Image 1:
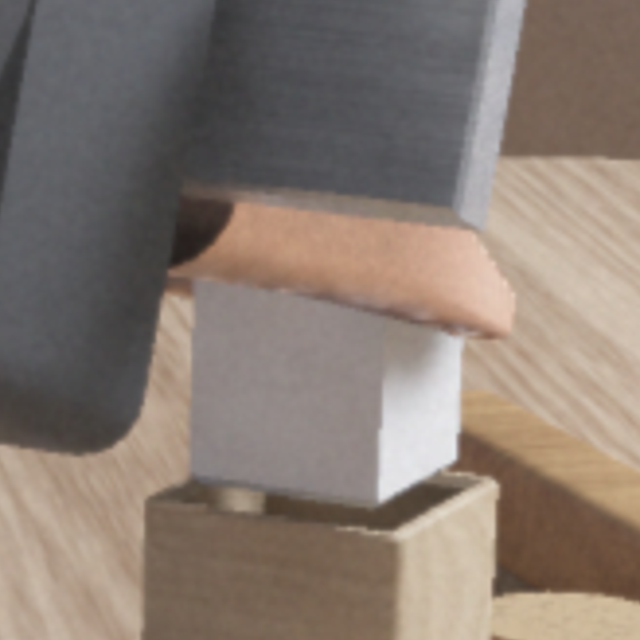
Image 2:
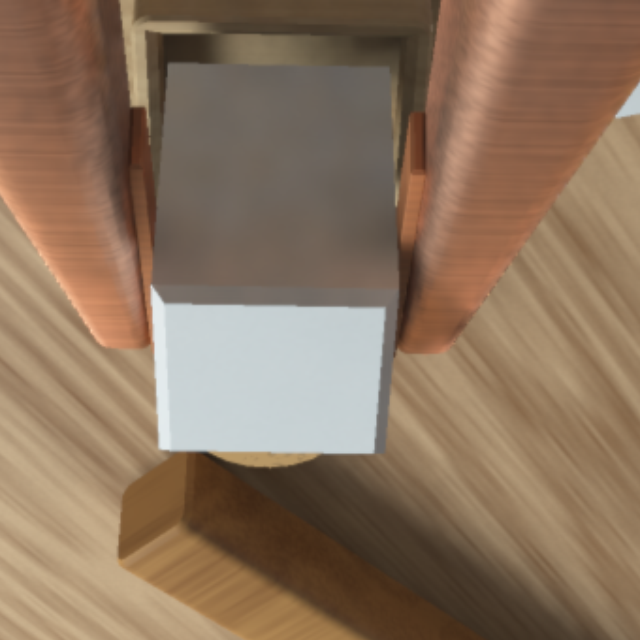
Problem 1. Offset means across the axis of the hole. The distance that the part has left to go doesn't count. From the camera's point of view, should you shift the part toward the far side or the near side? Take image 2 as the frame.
The far side

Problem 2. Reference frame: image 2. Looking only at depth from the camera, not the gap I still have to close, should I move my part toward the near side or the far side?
Toward the far side.
